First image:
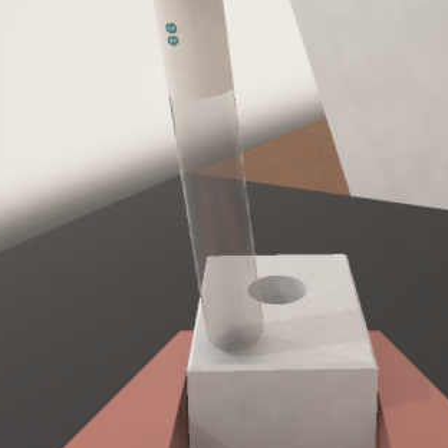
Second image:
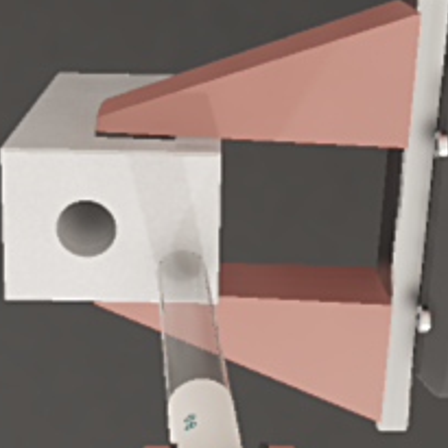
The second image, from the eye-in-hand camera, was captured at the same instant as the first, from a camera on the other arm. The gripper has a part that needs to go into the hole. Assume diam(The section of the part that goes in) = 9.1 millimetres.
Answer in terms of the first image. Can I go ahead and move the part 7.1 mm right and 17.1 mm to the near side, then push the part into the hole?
No. That move goes the wrong way. Tilt the part's tail end 5.7° right and 5.8° to the far side, pivoting on its tip. Shift the part 7.1 mm right and 17.1 mm to the far side. Then guide it straight in.
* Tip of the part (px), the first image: (235,334)
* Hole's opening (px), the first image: (277,289)
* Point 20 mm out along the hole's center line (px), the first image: (277,185)
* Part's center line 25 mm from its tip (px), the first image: (215,191)
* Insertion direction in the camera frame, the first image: [0.00, 0.97, 0.23]
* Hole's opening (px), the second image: (86,228)
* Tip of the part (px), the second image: (181,270)
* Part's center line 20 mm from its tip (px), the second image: (189,329)
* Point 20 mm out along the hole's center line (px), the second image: (70,272)
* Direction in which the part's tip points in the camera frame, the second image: [-0.09, -0.33, 0.94]
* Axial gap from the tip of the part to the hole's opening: 1.4 mm
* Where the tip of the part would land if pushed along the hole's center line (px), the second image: (181,267)
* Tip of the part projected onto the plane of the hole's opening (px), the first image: (236,342)
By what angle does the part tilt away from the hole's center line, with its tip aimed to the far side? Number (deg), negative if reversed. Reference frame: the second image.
-4.5
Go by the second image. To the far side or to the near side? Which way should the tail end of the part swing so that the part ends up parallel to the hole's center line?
Near side
